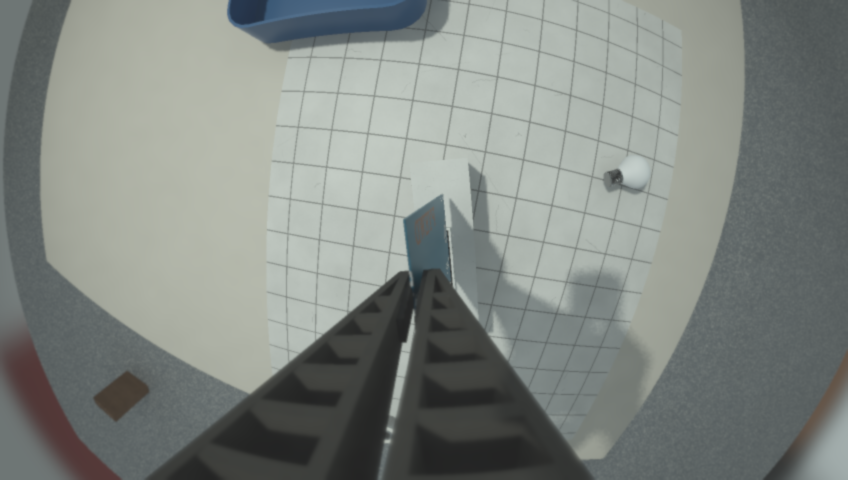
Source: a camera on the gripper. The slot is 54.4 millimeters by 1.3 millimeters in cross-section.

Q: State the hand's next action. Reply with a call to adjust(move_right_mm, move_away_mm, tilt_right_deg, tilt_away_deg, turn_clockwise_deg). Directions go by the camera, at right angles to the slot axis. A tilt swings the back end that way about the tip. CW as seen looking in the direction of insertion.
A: adjust(1.9, 24.0, 8, 0, 0)

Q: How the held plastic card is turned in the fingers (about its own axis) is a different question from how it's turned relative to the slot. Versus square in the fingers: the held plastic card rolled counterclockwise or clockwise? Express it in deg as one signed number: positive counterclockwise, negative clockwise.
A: 0

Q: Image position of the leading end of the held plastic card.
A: (446, 238)

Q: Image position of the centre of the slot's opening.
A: (450, 271)

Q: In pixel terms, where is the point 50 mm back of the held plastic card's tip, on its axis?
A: (431, 263)

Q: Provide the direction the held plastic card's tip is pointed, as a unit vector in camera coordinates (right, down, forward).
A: [0.20, -0.24, 0.95]

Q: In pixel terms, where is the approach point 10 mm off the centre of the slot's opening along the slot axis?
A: (451, 276)

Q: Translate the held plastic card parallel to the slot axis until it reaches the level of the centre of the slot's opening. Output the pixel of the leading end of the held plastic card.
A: (446, 235)
